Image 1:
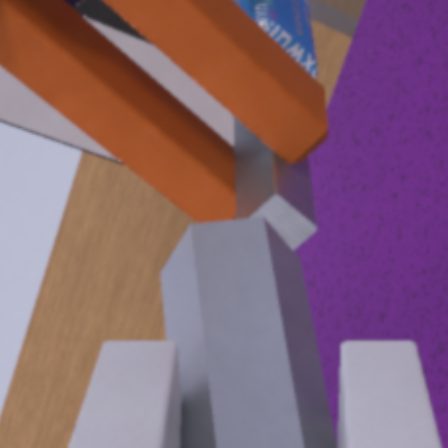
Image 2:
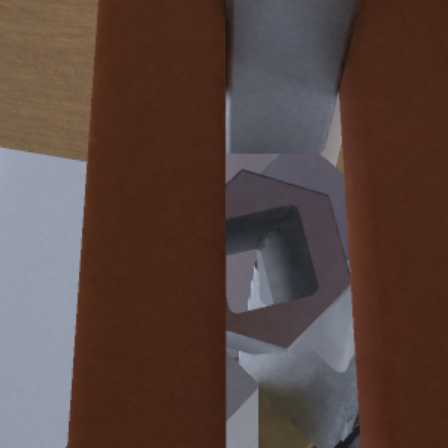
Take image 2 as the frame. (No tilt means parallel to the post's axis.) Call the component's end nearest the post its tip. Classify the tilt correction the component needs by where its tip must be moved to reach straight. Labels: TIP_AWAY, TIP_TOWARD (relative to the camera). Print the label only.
TIP_AWAY
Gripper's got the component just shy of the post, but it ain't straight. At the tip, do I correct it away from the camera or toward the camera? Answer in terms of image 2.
Away
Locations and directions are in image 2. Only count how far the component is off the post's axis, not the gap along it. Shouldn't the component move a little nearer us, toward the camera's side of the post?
No
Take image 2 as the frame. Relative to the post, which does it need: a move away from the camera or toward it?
away
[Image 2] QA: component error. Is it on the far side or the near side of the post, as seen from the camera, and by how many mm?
Near side, 10 mm
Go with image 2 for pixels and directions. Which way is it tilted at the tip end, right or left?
right
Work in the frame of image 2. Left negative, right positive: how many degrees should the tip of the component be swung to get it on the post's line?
-4.3°
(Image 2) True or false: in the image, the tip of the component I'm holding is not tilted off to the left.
True
